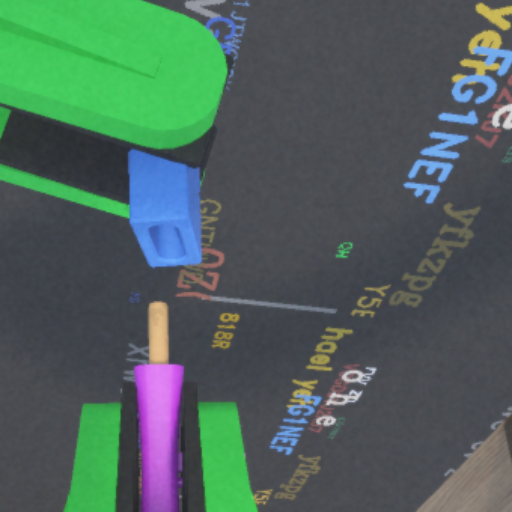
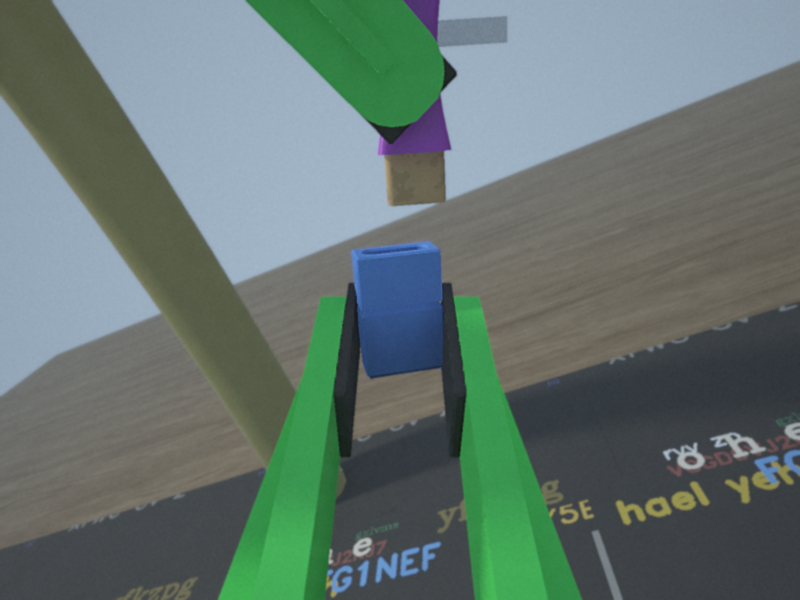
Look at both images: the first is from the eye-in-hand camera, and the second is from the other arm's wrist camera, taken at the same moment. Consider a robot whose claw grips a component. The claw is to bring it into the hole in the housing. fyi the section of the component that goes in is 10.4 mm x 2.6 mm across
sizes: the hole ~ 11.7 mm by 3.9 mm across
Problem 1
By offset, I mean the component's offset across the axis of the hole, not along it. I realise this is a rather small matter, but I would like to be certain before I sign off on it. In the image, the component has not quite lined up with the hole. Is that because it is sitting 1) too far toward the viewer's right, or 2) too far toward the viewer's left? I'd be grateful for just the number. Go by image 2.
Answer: 1

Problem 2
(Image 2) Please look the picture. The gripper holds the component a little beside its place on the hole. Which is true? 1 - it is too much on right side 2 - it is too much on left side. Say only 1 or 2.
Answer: 1

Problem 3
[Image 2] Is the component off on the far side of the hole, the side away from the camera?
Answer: No

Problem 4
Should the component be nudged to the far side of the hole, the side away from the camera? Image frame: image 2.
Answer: Yes

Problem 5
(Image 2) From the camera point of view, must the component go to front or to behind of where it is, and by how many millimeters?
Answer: To behind, 1.1 mm
